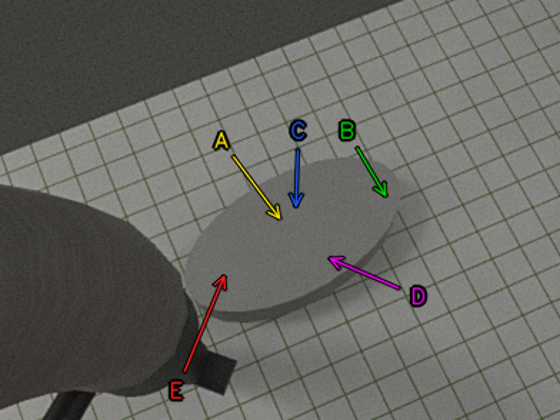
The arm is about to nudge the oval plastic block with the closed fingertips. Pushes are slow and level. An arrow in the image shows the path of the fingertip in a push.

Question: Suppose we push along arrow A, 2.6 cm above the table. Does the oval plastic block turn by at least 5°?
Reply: No
